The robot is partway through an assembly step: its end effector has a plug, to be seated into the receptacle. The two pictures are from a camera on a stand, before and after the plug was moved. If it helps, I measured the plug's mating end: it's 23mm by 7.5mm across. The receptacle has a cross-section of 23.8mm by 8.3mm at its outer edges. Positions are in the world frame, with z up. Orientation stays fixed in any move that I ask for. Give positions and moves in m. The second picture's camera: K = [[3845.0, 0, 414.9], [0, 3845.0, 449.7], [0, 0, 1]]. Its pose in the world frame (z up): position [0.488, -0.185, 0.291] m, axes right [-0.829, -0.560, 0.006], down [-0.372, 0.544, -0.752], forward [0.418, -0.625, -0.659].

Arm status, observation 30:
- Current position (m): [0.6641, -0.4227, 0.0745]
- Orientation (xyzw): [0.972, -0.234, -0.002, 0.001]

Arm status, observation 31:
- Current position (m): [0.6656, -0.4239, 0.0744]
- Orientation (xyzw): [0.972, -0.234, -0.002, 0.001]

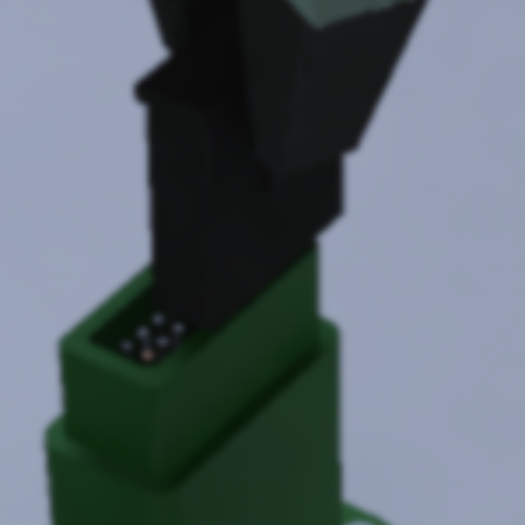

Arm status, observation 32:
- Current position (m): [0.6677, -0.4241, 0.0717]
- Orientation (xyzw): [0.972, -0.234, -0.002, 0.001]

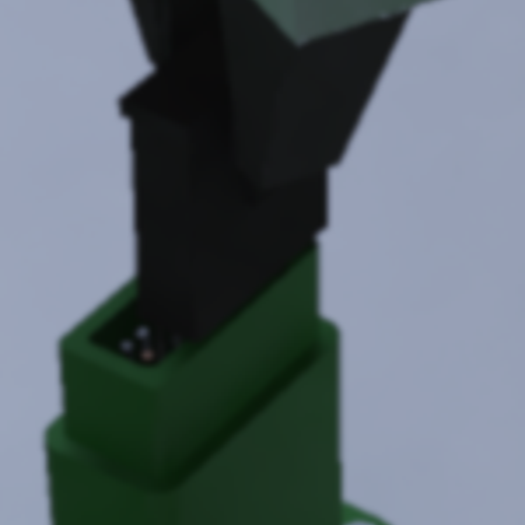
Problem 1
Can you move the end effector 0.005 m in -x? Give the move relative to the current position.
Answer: [-0.0050, 0.0000, 0.0000]
